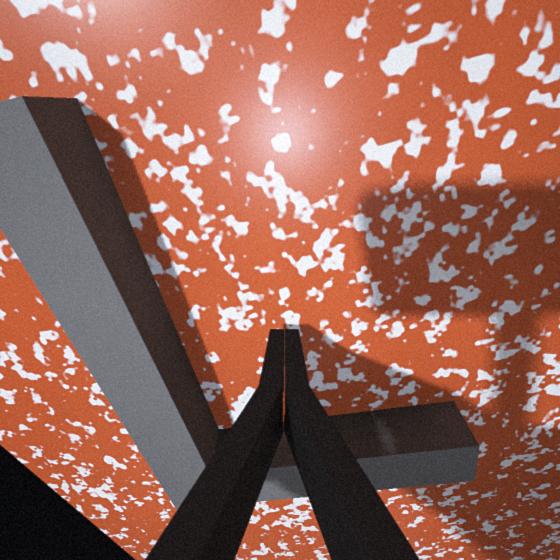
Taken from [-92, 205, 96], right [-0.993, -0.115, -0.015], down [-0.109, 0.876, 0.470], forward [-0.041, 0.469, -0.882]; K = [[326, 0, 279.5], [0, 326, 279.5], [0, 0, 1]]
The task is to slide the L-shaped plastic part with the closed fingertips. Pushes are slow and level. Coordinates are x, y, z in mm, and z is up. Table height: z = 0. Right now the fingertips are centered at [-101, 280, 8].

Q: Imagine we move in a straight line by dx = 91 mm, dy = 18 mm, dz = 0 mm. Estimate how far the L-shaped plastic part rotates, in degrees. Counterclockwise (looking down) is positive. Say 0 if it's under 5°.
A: 13
